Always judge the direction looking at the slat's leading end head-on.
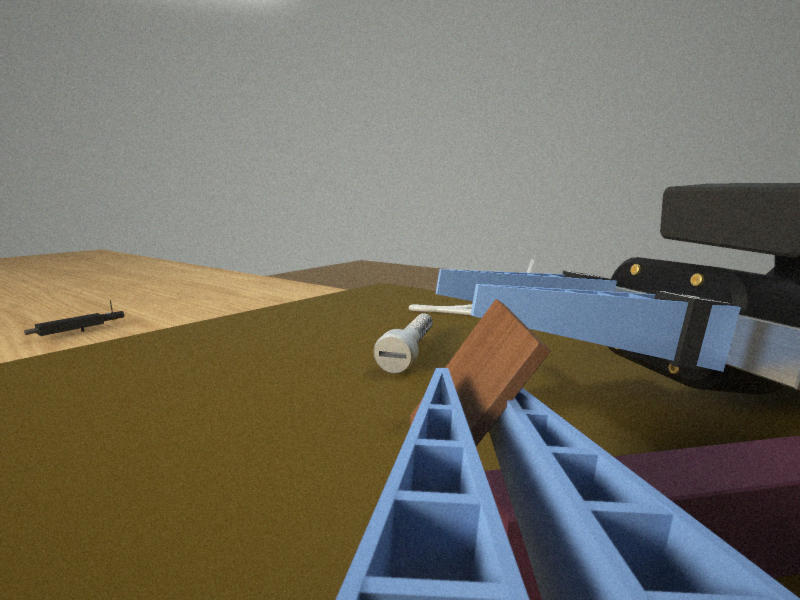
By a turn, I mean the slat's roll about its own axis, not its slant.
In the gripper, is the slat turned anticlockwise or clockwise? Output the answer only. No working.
anticlockwise
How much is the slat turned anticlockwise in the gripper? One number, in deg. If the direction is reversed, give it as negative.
30
